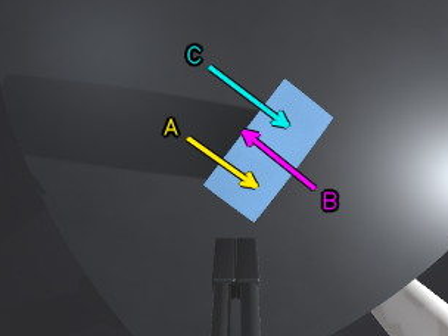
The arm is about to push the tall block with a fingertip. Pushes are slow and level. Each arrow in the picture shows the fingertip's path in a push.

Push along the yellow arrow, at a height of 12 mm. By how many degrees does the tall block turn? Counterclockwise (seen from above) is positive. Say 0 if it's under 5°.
61
